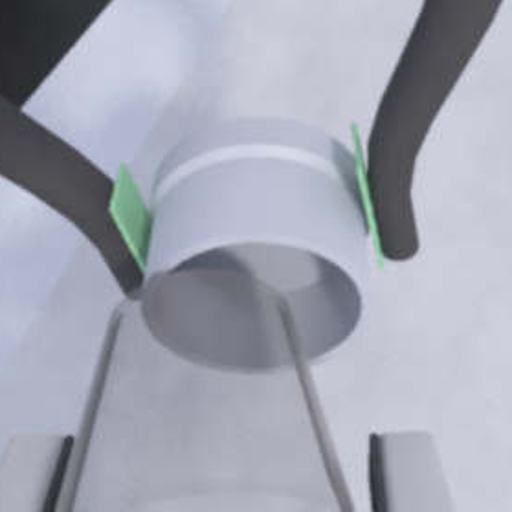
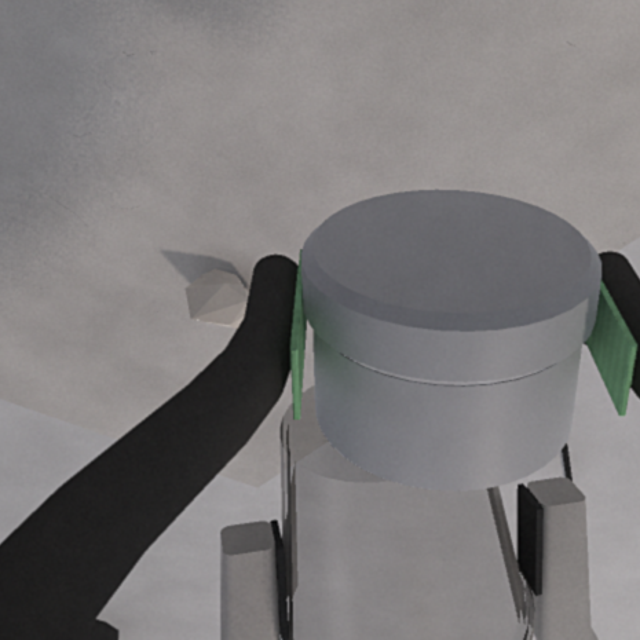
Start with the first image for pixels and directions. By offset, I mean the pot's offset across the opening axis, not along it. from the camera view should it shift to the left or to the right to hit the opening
to the right

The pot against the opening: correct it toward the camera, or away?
toward the camera

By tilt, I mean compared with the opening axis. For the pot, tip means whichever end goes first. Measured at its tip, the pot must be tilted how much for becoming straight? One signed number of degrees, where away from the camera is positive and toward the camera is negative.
-5°

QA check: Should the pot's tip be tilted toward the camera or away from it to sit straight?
The tip should be tilted 5° toward the camera.

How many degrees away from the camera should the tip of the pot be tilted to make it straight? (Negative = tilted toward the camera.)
-5°

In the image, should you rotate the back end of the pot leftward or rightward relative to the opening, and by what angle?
Leftward, 5°

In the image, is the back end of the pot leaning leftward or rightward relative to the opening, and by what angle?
Rightward, 5°
